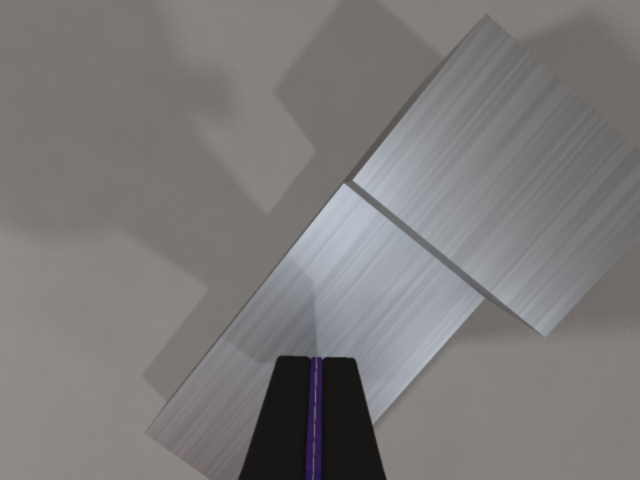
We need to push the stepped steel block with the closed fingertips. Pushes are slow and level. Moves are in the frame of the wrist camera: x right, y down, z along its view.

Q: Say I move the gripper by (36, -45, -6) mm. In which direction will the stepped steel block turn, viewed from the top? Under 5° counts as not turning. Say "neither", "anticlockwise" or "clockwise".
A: neither

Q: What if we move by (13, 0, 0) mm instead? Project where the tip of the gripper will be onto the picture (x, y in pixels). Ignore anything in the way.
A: (372, 398)
